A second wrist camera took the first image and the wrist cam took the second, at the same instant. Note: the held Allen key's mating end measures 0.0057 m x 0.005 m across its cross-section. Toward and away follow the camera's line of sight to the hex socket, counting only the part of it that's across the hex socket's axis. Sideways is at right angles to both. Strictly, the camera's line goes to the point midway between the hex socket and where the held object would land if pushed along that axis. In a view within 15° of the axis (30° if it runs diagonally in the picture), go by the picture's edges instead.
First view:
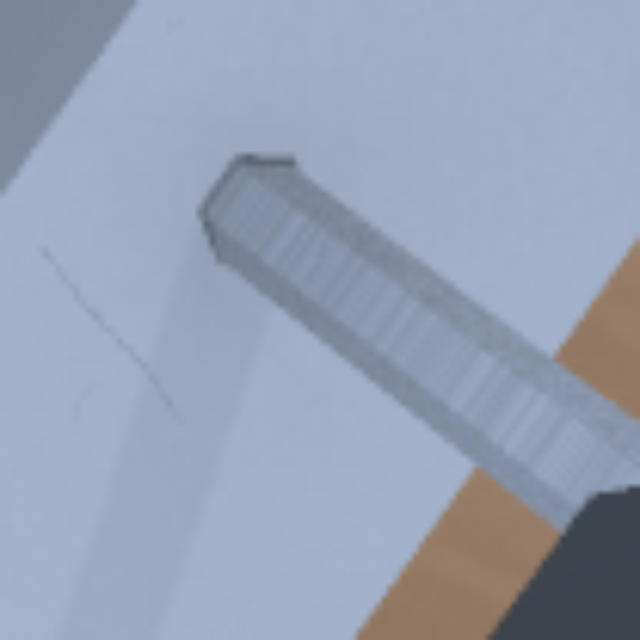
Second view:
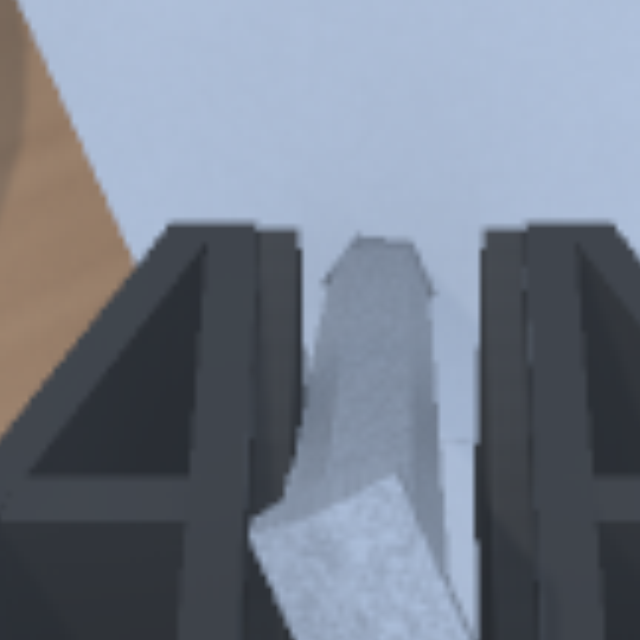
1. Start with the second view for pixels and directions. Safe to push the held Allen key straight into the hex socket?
Yes. It's lined up and straight, so slide it straight in.
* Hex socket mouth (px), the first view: (255, 209)
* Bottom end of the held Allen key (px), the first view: (254, 212)
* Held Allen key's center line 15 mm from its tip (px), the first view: (414, 334)
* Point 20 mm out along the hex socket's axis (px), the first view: (472, 375)
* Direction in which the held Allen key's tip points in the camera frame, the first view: [-0.60, -0.46, 0.65]
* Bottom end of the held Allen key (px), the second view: (378, 290)
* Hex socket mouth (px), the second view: (378, 287)
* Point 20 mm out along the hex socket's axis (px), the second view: (374, 335)
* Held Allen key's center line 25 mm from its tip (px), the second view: (374, 352)
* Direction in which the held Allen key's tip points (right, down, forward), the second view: [0.00, -0.15, 0.99]
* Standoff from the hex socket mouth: 0 mm
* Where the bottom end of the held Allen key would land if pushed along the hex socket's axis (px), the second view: (378, 290)
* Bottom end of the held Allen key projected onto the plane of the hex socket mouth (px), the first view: (253, 210)
